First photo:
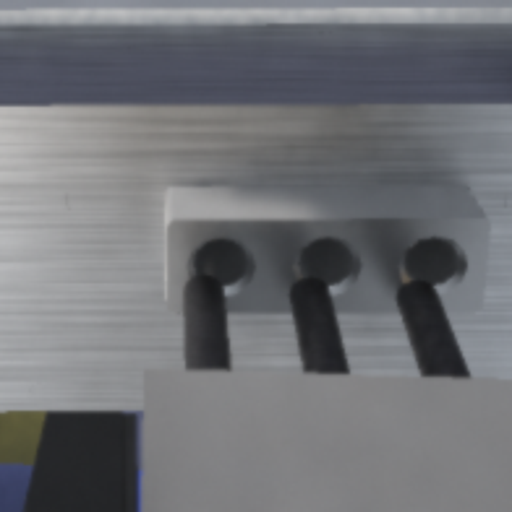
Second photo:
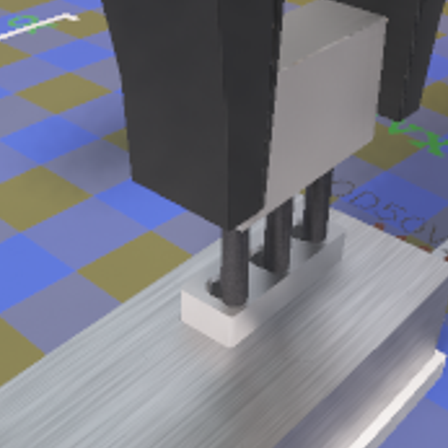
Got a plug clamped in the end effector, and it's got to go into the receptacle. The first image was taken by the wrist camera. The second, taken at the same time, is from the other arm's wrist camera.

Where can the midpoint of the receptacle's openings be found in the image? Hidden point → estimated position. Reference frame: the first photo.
(327, 266)
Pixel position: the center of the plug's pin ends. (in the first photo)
(310, 295)
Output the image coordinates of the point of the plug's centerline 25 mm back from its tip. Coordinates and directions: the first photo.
(346, 465)
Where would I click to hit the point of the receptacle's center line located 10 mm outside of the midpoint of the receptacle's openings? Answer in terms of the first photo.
(345, 323)
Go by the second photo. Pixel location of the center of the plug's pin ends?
(276, 265)
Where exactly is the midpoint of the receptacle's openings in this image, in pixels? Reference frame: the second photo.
(268, 256)
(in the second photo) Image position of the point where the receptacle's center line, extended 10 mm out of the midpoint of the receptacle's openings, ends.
(271, 211)
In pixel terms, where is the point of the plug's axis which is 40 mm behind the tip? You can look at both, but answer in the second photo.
(287, 63)
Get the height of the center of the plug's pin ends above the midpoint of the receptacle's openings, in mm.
1 mm
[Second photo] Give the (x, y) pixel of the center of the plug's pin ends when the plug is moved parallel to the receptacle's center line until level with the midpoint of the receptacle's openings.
(275, 268)
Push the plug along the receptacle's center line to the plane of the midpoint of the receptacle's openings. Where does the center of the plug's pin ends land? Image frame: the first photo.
(309, 291)
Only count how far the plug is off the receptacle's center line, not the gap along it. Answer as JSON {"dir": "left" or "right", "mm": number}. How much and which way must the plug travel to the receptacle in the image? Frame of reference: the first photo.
{"dir": "right", "mm": 3}
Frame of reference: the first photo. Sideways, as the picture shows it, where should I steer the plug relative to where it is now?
Further right
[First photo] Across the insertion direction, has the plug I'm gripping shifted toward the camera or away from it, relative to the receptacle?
It has shifted away from the camera.
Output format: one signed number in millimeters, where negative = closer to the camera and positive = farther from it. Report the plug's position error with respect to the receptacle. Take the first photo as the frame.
3
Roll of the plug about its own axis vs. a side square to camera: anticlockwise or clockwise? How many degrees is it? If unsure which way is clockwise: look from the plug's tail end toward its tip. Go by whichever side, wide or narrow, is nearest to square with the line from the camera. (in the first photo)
Clockwise, 13°
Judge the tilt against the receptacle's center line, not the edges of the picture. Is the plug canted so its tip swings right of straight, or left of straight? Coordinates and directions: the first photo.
Right
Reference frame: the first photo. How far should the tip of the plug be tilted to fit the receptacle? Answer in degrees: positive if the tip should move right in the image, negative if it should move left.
-2°
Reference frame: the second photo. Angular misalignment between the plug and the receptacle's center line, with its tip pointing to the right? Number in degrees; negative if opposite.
1
